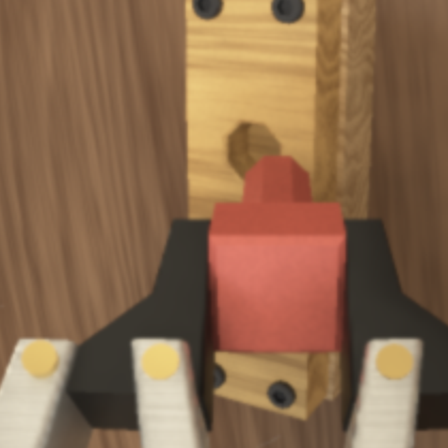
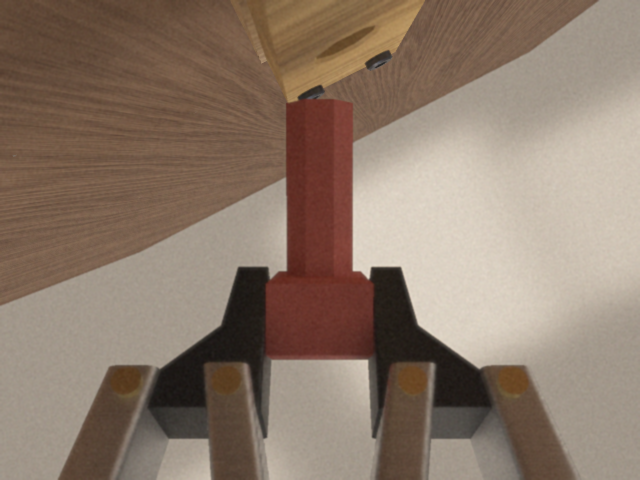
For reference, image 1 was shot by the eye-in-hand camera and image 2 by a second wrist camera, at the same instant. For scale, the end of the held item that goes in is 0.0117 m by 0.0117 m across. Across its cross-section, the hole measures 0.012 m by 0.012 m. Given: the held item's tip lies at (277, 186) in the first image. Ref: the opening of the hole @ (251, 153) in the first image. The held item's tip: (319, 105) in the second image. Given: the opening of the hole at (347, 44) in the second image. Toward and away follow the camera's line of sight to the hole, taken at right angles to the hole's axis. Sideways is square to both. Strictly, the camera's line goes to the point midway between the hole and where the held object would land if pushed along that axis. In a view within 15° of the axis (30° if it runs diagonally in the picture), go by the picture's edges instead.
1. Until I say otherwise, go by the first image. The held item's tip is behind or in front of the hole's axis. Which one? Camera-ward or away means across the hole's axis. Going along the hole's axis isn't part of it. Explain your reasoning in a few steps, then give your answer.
The first image: leading end at (277, 186), hole at (251, 153)
The second image: leading end at (319, 105), hole at (347, 44)
Let g be the gap along the axis, d the offset away from the first image's camera, and s the offset downward in the first image
s ≈ 7.7 mm
In the first image it looks -1.8 mm out along the axis: 0.53 g + 0.85 d - 0.04 s = -1.8
In the second image it looks 6.9 mm out along the axis: 0.98 g - 0.07 d - 0.17 s = 6.9
Solving: g = 7.9 mm, d = -6.7 mm
Final answer: In front
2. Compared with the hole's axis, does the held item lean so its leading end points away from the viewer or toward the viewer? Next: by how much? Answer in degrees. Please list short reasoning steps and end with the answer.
Leading end at (277, 186)
30 mm back along its center line: (277, 255)
If it were straight, that would be at (188, 236)
The difference has a component of 57.4 px toward the viewer
At about 5.39 px/mm, that's 57.4 / 5.39 = 10.6 mm
Its back end leans asin(10.6 / 30) = 21° that way, so its leading end points away from the viewer
Final answer: Away, 21 degrees
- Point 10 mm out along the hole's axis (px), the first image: (226, 165)
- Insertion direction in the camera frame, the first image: [0.45, -0.26, 0.85]
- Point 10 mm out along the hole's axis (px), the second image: (371, 94)
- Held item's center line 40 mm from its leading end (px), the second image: (319, 328)
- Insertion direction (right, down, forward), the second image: [-0.45, -0.89, -0.08]
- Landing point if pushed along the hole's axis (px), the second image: (299, 65)
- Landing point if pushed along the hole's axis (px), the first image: (295, 175)
